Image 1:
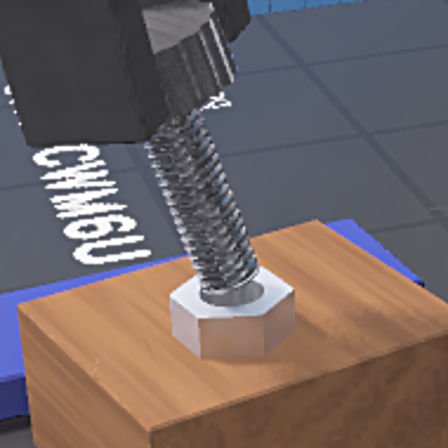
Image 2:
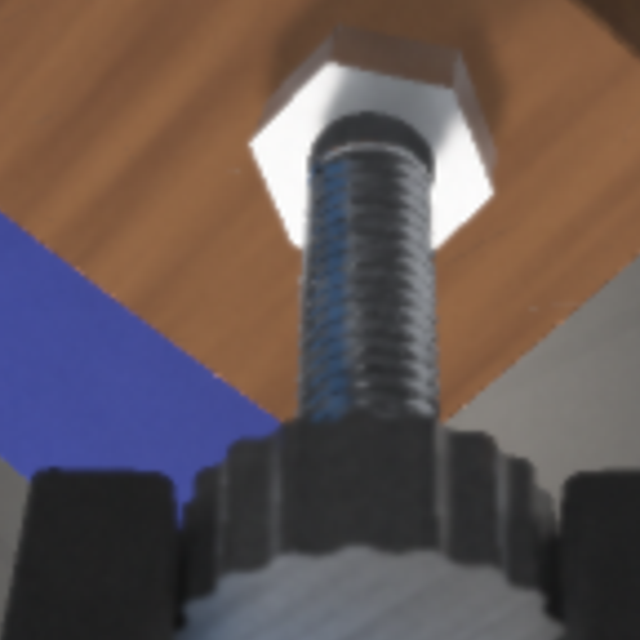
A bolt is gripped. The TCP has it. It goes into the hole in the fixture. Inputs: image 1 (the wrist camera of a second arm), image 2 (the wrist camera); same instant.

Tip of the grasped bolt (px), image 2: [368, 183]
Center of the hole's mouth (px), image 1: [231, 292]
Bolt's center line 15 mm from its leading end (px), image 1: [198, 194]
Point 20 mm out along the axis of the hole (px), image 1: [222, 172]
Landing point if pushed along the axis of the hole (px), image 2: [371, 169]
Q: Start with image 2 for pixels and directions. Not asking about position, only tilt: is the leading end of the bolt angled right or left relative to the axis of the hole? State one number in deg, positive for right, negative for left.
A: -9
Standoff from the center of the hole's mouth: 2.3 mm
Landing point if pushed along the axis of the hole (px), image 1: [231, 292]
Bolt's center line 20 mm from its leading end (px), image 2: [368, 384]
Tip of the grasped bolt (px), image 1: [230, 278]
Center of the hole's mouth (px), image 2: [371, 169]
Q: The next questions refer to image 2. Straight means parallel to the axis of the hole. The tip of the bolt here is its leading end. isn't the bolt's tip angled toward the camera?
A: yes
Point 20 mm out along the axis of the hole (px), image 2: [340, 312]
